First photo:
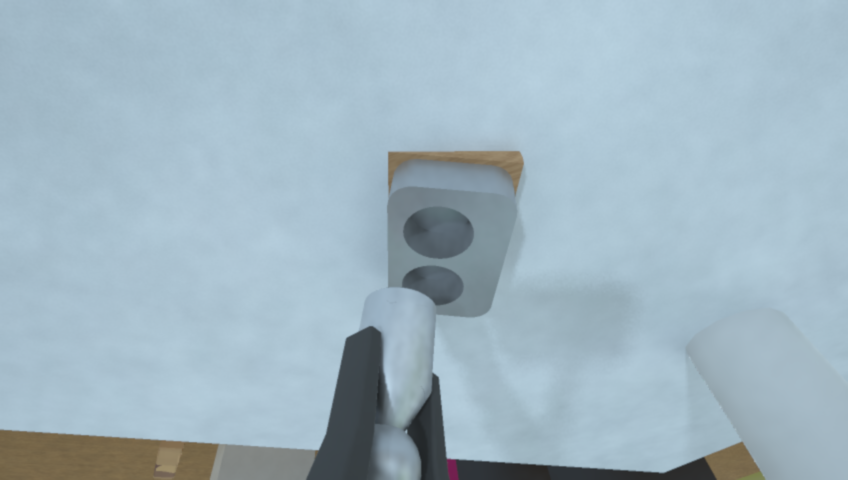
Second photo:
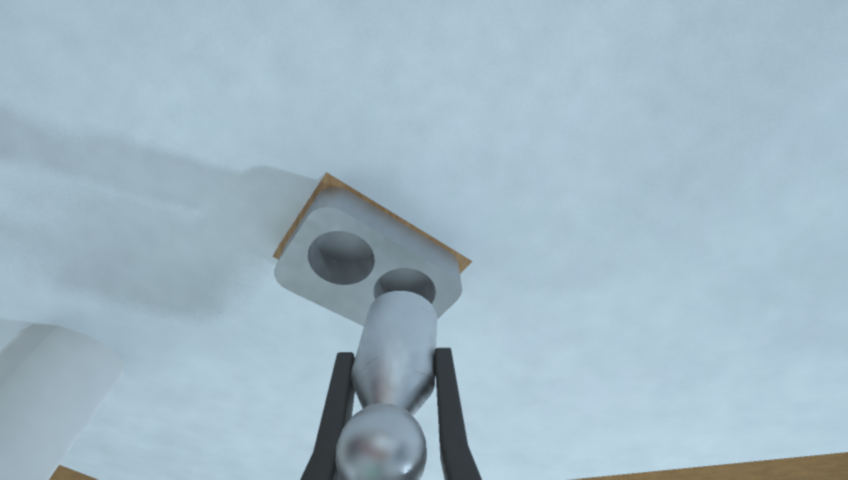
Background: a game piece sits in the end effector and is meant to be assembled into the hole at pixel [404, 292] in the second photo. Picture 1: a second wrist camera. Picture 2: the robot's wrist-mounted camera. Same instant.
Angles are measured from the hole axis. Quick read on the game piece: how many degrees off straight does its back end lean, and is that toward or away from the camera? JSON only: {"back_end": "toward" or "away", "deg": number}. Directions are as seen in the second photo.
{"back_end": "toward", "deg": 3}

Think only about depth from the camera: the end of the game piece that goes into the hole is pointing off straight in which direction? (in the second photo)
Away from the camera

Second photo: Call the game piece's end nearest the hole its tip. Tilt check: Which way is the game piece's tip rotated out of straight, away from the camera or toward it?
The tip is rotated 3° away from the camera.

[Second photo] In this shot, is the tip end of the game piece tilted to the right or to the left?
It's tilted to the right.

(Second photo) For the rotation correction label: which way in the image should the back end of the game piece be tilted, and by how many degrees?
Right, 5°

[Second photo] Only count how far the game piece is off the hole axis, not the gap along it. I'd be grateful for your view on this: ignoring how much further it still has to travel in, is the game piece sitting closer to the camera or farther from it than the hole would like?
closer

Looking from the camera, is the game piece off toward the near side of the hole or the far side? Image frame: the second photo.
Near side
